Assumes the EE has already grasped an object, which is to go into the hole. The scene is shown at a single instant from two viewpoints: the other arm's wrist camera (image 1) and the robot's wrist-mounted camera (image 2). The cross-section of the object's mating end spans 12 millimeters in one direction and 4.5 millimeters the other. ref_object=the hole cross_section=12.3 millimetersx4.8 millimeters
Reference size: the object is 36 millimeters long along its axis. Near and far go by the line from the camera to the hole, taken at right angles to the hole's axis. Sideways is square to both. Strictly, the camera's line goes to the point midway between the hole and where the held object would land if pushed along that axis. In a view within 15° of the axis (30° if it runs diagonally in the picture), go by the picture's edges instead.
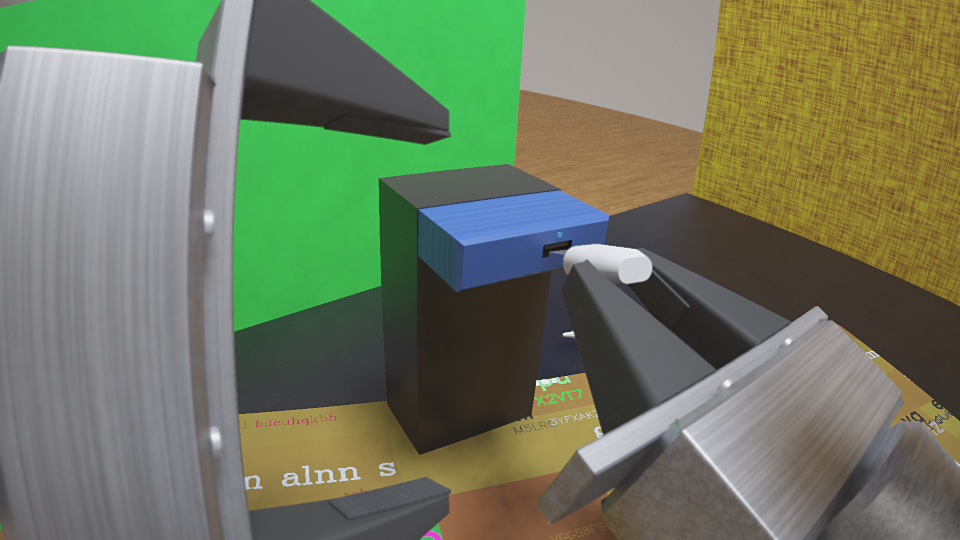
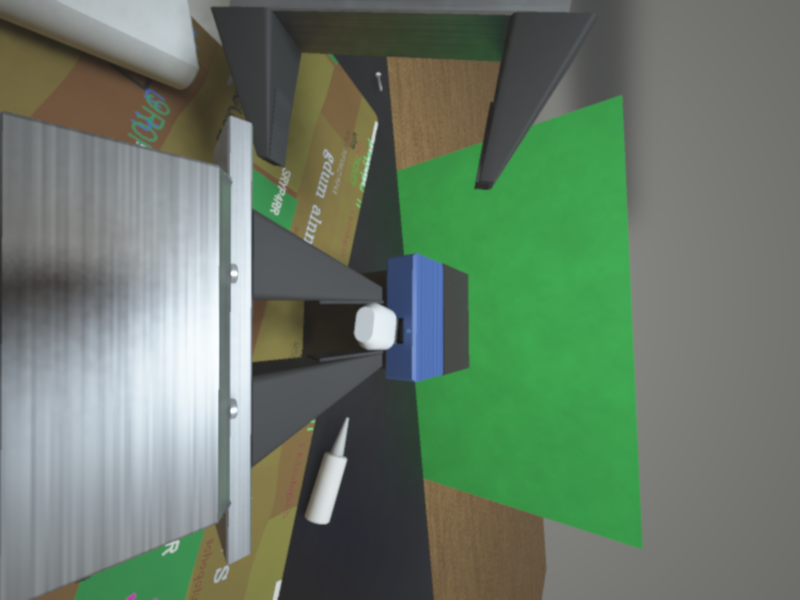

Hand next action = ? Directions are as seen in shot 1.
Swing the object's tail end 13° down in the image and 14° away from the camera, pivoting on its leading end. Turn it 3° counterclockwise, as seen from its tail end. Move the object 0.11 cm up in the image and 0.09 cm toward the camera. Then slide it straight in.
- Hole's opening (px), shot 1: (557, 248)
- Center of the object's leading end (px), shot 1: (563, 256)
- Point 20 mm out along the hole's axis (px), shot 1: (596, 273)
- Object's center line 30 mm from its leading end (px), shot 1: (622, 267)
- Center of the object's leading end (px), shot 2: (392, 331)
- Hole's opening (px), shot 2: (399, 330)
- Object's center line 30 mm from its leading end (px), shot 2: (370, 325)
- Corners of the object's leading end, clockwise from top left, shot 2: (389, 318), (398, 318), (395, 344), (386, 343)
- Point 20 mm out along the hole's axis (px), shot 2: (373, 330)
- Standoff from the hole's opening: 0.37 cm
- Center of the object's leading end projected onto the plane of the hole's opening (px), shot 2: (396, 331)
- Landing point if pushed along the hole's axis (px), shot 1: (557, 252)

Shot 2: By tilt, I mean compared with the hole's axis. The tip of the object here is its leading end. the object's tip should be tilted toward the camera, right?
yes

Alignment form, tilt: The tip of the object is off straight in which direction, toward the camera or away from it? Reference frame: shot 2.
The tip is off straight by 18° away from the camera.
